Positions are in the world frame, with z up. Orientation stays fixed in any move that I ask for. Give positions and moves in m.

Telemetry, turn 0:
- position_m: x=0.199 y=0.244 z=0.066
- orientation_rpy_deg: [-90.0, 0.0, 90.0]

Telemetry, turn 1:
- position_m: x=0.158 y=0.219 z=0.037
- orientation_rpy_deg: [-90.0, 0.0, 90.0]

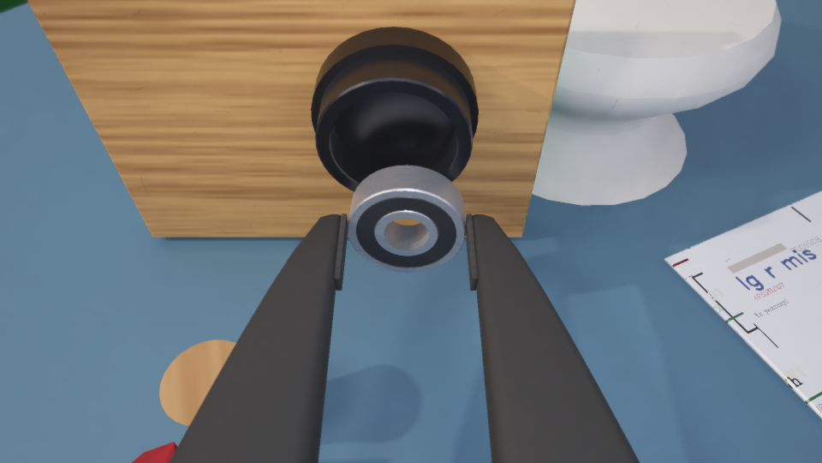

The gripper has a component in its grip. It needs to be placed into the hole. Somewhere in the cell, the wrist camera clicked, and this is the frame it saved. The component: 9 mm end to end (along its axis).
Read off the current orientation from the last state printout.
[-90.0, 0.0, 90.0]

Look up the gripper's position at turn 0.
x=0.199 y=0.244 z=0.066
